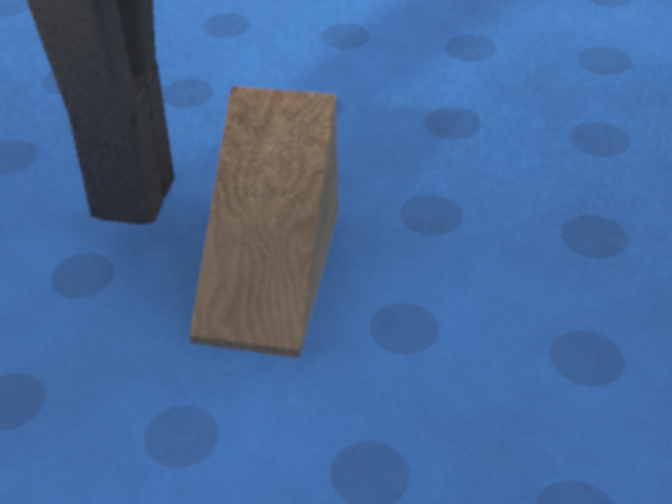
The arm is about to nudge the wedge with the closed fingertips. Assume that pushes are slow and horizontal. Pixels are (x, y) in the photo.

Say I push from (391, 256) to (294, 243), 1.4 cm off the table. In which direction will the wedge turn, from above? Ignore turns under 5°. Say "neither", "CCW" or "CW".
CW
